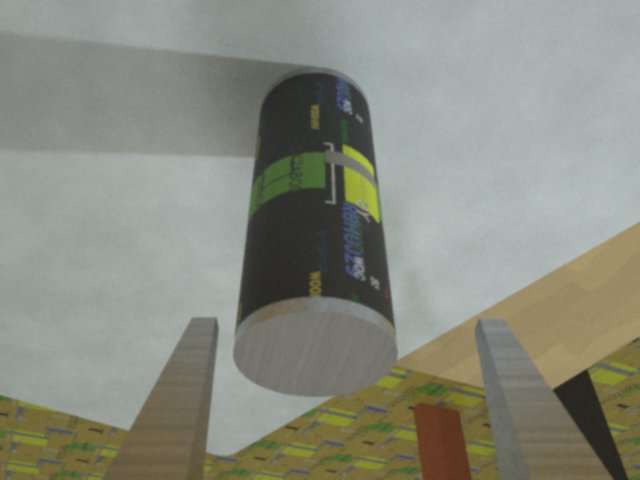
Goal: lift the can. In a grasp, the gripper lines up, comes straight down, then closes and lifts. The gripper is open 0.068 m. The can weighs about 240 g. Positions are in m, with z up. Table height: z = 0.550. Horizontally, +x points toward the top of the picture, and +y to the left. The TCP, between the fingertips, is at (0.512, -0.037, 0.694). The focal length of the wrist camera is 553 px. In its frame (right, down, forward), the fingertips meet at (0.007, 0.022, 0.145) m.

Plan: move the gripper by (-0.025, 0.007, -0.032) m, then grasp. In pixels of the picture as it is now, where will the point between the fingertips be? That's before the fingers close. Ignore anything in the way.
(321, 284)

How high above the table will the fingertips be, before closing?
0.112 m

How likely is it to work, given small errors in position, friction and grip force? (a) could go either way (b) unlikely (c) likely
c

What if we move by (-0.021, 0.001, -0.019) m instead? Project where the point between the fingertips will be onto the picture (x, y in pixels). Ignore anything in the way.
(340, 310)

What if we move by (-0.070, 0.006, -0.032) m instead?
(323, 355)

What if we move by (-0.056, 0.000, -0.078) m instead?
(335, 244)
